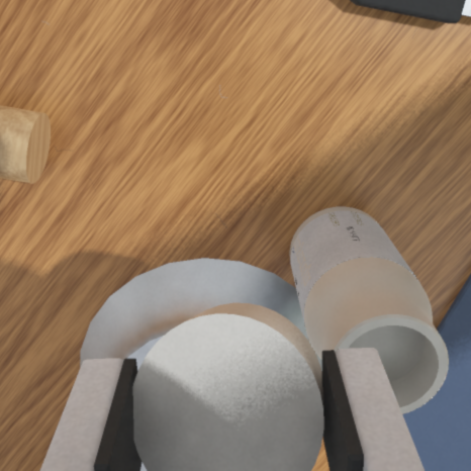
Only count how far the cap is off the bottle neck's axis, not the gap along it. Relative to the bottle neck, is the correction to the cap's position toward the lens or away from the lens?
Away from the lens

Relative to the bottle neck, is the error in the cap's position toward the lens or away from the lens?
Toward the lens

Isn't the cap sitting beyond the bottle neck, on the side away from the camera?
No

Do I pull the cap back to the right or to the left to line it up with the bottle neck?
right

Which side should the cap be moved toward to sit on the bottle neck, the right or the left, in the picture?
right

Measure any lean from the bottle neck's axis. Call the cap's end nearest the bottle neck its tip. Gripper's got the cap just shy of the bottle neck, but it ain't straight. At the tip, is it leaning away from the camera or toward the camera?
Away

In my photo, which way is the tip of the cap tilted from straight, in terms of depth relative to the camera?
Away from the camera

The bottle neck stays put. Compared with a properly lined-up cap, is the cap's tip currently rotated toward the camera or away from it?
The tip is rotated 25° away from the camera.

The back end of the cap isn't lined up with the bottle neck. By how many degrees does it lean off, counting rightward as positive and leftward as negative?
-4°

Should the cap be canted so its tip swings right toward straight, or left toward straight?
Left

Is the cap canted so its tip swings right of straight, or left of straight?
Right
